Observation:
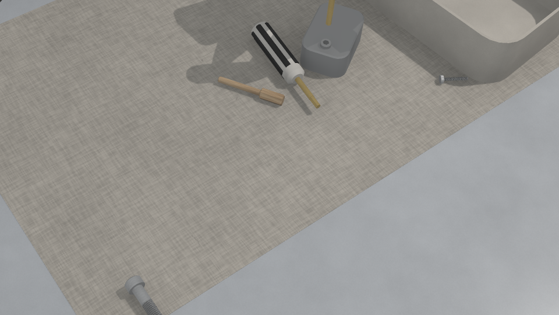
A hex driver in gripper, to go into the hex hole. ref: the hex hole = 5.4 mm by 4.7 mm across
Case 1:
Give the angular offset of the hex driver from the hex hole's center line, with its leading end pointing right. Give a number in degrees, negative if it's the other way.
0
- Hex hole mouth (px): [325, 42]
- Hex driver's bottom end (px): [328, 23]
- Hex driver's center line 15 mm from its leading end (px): [330, 10]
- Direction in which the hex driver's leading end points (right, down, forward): [-0.05, 0.57, 0.82]
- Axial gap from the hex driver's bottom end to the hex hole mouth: 21 mm
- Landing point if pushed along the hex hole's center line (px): [325, 42]
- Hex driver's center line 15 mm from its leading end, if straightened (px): [330, 10]
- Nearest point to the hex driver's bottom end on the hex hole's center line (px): [328, 23]
